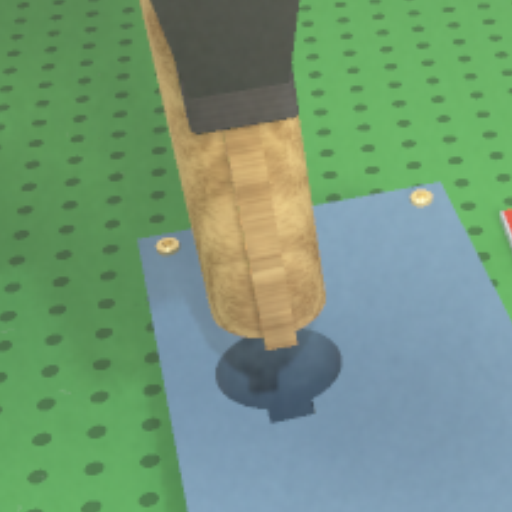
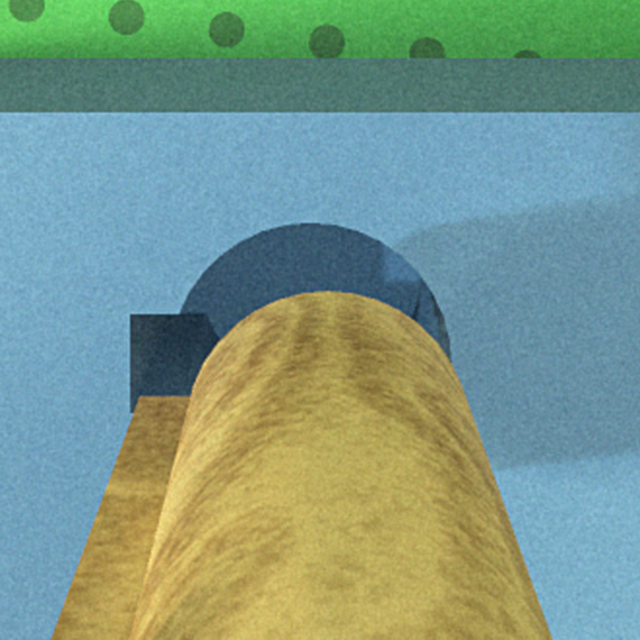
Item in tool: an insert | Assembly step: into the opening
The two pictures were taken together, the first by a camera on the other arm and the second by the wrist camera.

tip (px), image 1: (269, 304)
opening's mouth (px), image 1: (278, 366)
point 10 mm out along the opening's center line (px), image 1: (270, 322)
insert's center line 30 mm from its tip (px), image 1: (239, 149)
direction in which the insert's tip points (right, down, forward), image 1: [0.01, 0.73, 0.68]
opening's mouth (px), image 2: (310, 363)
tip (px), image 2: (327, 431)
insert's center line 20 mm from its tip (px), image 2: (334, 574)
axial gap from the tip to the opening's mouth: 12.9 mm
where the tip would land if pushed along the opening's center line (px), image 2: (324, 369)
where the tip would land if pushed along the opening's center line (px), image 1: (280, 362)
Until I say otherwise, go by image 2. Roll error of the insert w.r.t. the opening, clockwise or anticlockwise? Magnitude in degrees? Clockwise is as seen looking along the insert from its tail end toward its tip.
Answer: 0°
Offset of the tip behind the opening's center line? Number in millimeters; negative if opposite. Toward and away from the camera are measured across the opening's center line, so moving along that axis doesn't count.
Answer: 0.4
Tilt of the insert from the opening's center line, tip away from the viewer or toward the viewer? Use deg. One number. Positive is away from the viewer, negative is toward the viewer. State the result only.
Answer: 0
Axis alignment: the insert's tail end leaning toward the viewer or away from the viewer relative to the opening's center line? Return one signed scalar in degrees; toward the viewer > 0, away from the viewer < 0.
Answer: 0
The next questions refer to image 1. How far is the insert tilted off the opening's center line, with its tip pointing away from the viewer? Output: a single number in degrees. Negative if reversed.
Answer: 0
